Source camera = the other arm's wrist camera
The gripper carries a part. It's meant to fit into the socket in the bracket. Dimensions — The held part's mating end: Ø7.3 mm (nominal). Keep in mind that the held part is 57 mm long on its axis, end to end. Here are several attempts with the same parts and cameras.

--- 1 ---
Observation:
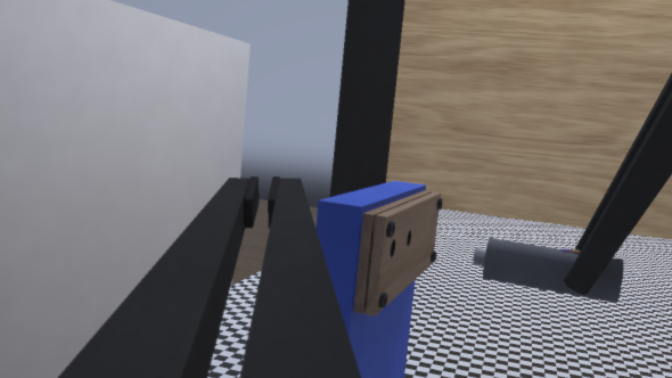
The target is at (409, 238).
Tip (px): (474, 256)
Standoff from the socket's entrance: 29.8 mm

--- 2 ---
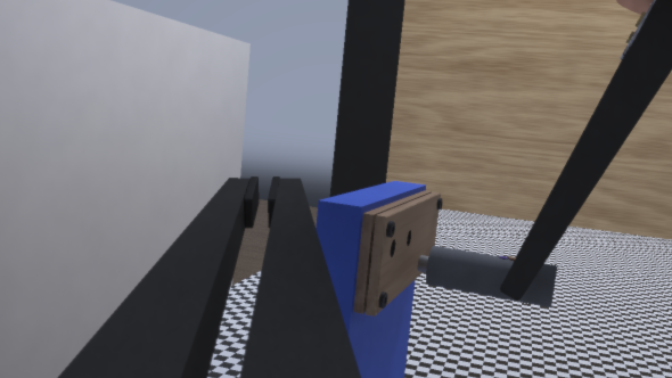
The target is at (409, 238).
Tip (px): (419, 263)
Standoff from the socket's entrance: 6.1 mm

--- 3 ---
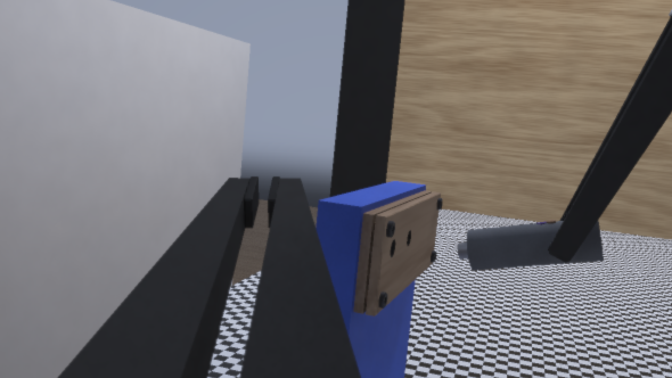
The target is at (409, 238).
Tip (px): (459, 251)
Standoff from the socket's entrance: 22.6 mm

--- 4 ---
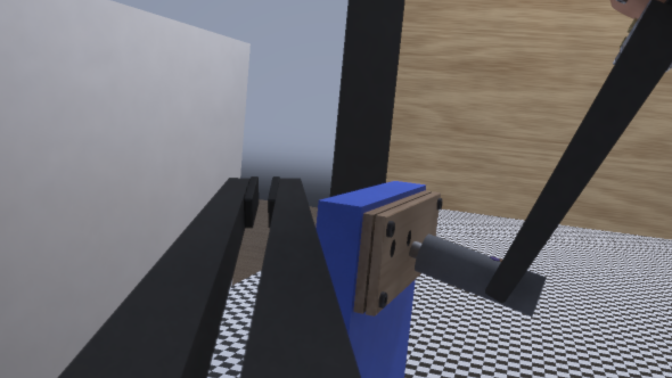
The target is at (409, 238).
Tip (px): (412, 248)
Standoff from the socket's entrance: 1.9 mm

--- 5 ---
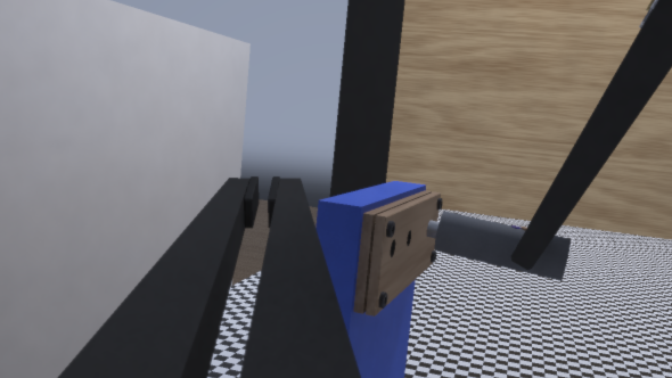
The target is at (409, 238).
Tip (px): (428, 228)
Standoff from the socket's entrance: 9.2 mm

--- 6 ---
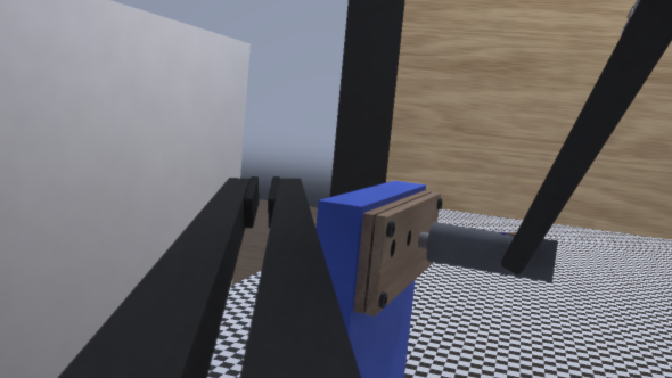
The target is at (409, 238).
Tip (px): (419, 240)
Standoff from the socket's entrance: 5.0 mm

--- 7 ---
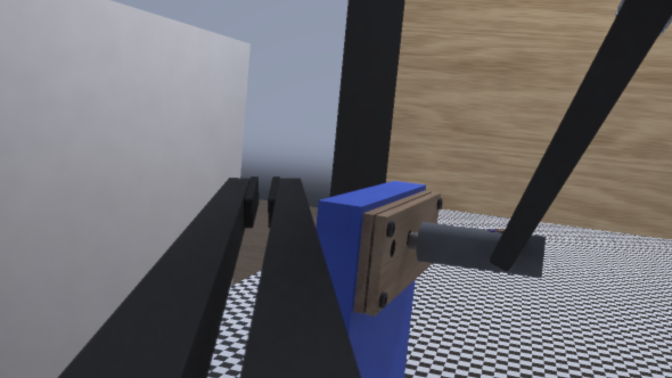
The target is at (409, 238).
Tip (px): (409, 240)
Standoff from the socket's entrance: 0.3 mm

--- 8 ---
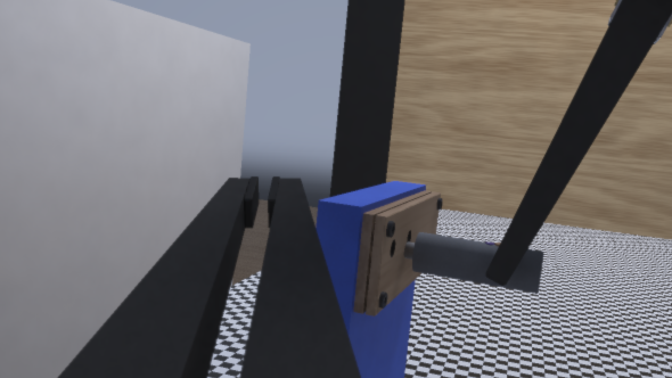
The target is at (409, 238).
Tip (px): (406, 249)
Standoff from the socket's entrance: 0.1 mm
